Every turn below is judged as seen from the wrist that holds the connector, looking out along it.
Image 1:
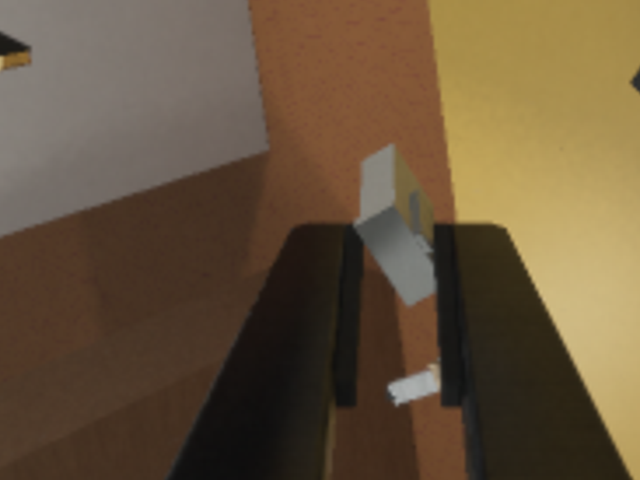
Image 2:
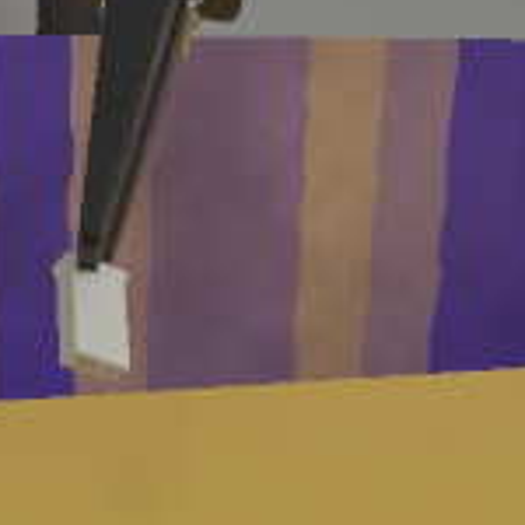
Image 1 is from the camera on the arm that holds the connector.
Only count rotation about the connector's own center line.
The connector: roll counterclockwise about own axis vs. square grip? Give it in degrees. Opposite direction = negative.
31
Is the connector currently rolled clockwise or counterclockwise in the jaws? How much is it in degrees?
counterclockwise, 31°
